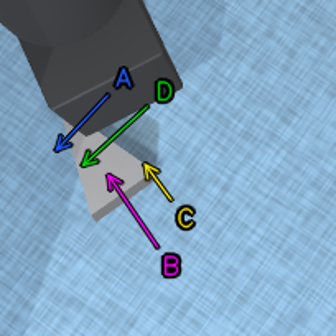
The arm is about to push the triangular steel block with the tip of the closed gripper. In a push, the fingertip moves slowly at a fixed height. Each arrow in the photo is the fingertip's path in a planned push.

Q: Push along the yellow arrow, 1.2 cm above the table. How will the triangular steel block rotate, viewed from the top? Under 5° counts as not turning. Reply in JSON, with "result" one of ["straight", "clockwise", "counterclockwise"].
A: {"result": "counterclockwise"}

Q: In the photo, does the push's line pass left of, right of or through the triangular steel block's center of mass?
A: Right of it

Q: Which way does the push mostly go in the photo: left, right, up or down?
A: up

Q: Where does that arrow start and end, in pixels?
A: From (171, 199) to (145, 164)
